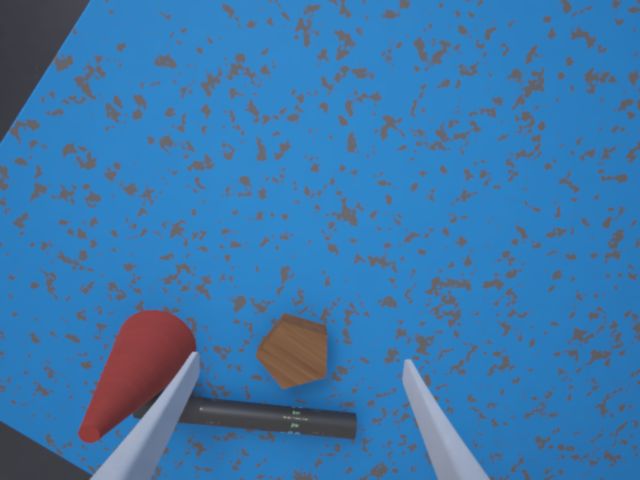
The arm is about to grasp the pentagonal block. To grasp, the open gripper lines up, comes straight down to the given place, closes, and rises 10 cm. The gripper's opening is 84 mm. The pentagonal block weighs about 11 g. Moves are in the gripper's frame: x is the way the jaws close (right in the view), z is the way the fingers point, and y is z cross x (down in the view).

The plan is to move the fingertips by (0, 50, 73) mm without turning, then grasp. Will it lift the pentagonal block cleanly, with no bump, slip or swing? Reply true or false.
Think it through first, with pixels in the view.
Open fingertips: (235, 368) and (368, 372)
Their height above the table: 7 mm
Way in: clear.
The fingers overlap it by 6 mm from their tips.
Width at the pads: 36 mm
Once gripped, the pads press on it about 20° from head-on.
Weight: about 11 g
Center of mass: (295, 350), 13 mm horizontally from the middle of where it's gripped
The pads can hold that.
Answer: true
